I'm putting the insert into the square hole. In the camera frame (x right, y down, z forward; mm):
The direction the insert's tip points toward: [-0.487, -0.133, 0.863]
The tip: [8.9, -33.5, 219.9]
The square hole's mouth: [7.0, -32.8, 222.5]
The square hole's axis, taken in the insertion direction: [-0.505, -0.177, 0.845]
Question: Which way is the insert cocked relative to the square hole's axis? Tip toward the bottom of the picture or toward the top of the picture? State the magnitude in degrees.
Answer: down, 3 degrees
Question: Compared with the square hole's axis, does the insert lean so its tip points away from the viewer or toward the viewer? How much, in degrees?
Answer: away, 1 degree
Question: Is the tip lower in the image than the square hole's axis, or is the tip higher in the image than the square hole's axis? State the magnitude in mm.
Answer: higher, 1.2 mm
